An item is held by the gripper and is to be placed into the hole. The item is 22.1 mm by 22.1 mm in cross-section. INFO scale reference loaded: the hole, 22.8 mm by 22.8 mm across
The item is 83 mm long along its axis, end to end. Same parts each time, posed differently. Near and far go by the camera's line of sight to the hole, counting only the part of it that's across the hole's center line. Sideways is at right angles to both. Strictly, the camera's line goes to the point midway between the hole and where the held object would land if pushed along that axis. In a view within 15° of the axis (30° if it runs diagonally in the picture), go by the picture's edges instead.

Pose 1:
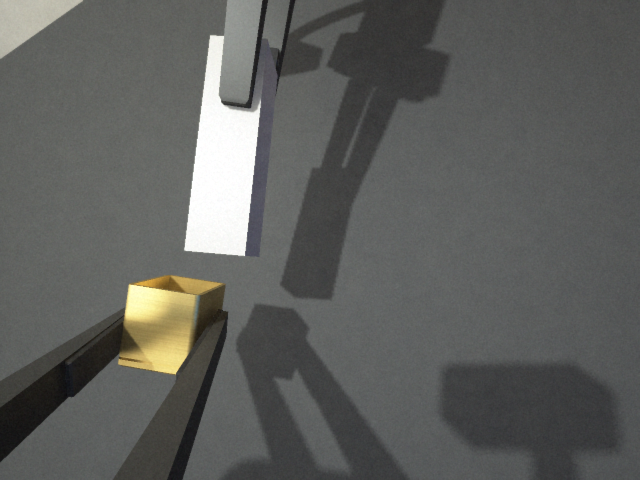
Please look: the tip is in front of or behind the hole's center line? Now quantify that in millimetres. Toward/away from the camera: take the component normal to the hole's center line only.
0.8 mm behind
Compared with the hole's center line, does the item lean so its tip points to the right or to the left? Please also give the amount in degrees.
2° right
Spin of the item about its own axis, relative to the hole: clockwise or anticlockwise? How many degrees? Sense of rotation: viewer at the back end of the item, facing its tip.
0°
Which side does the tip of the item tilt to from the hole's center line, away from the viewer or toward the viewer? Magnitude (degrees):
6° toward
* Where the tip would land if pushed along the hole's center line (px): (220, 286)
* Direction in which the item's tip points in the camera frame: [-0.09, 0.99, -0.07]
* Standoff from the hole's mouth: 13.0 mm

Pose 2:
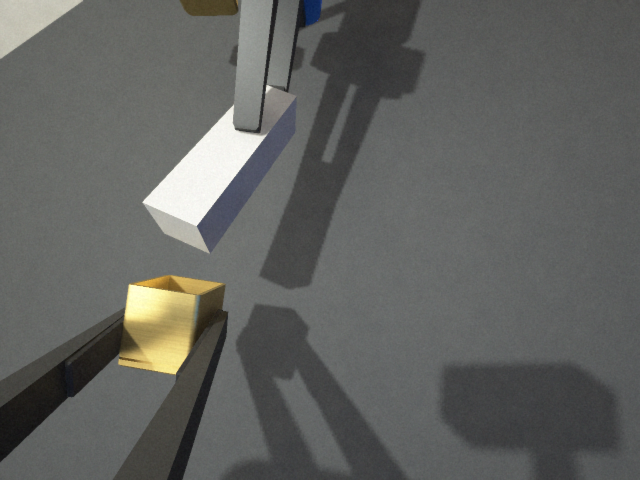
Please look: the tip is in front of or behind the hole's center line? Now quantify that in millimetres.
4.2 mm behind
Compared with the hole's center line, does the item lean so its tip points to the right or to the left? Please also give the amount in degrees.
27° left
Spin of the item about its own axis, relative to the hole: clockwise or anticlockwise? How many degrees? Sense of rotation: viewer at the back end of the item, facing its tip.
0°
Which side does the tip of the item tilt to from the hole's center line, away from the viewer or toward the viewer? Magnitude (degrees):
22° toward
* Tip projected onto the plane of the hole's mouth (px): (171, 280)
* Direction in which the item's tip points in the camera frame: [-0.39, 0.79, -0.48]
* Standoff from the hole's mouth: 19.9 mm

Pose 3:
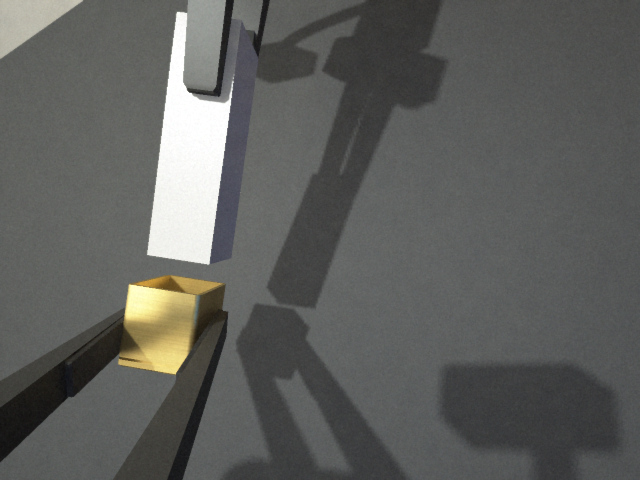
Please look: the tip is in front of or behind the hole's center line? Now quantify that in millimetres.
0.6 mm behind
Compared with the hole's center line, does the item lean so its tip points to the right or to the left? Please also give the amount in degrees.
1° right
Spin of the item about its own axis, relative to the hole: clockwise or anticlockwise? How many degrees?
0°
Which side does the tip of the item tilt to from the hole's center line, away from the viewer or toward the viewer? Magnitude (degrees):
1° away
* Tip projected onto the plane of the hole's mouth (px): (189, 283)
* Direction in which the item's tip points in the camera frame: [-0.15, 0.99, 0.04]
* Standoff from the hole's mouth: 10.6 mm

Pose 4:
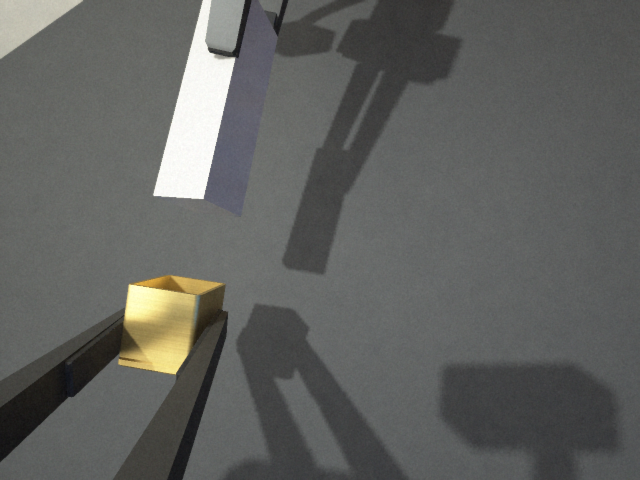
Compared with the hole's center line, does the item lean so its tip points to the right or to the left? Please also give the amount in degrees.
4° left
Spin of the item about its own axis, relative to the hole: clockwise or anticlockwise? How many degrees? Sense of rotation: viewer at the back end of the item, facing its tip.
18° clockwise
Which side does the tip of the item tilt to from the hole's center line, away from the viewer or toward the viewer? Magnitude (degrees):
9° toward
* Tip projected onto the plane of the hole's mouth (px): (188, 284)
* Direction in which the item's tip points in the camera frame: [-0.16, 0.98, -0.15]
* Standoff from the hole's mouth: 29.8 mm

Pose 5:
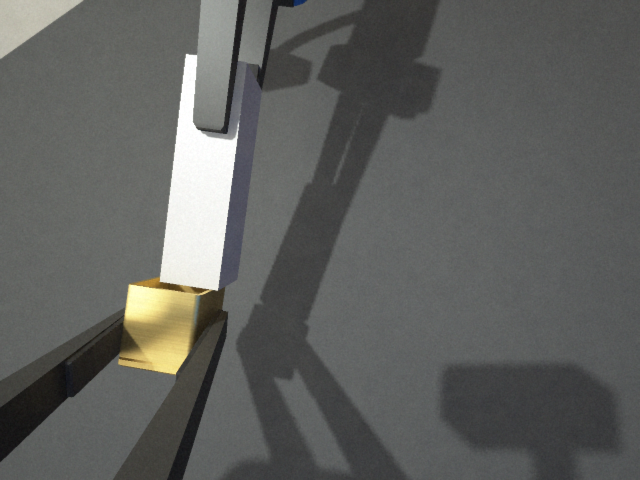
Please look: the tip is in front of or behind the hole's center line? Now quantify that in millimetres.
6.0 mm behind
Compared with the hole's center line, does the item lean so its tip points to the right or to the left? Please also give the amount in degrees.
1° right
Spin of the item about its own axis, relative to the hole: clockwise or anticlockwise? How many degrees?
0°
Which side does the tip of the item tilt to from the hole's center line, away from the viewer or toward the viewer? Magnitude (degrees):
2° away
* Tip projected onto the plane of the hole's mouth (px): (201, 282)
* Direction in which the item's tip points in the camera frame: [-0.14, 0.99, 0.05]
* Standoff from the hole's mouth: 0.6 mm

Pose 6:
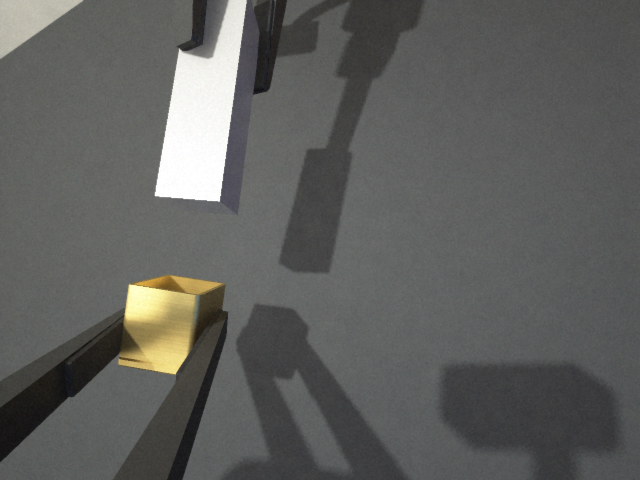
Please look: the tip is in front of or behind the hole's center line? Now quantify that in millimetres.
1.1 mm in front
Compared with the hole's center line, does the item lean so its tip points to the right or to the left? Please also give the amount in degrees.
0°
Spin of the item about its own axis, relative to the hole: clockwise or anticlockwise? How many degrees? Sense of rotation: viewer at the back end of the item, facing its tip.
1° anticlockwise
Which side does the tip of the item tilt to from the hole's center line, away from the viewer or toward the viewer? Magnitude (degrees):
9° toward
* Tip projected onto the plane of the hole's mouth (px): (189, 284)
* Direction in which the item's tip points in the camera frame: [-0.09, 0.99, -0.13]
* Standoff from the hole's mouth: 30.0 mm

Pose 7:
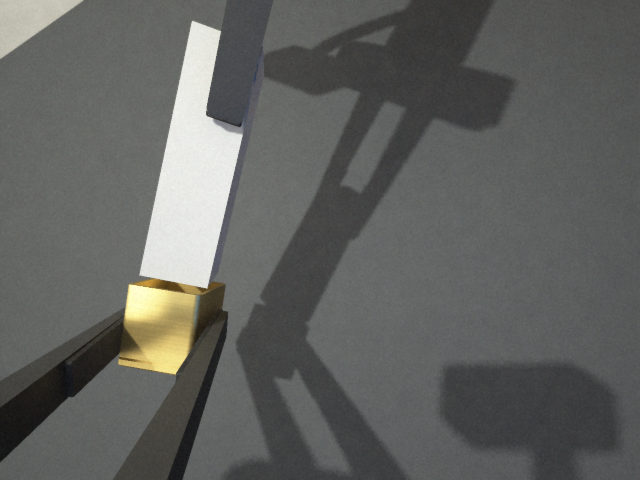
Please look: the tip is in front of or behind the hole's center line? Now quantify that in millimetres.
0.2 mm behind
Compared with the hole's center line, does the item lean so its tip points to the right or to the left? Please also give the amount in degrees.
4° left
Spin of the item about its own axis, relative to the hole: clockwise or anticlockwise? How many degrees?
13° anticlockwise
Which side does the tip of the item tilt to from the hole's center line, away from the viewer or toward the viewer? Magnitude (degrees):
7° away
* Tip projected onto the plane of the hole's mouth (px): (181, 283)
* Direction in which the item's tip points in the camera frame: [-0.25, 0.96, 0.09]
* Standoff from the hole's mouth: 3.8 mm

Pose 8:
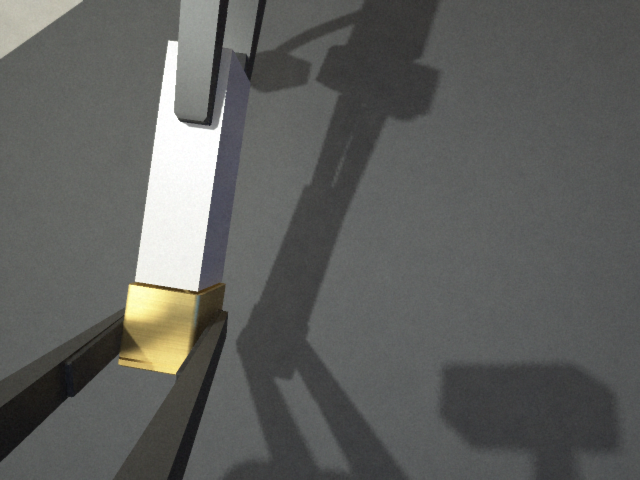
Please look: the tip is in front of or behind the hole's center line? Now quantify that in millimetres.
0.0 mm
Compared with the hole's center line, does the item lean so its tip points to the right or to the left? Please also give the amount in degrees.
0°
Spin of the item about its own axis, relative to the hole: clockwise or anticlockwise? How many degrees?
0°
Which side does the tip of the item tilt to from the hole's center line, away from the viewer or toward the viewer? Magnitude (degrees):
0°
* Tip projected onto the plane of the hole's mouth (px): (182, 283)
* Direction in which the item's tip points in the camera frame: [-0.15, 0.99, 0.02]
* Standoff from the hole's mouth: 0.9 mm
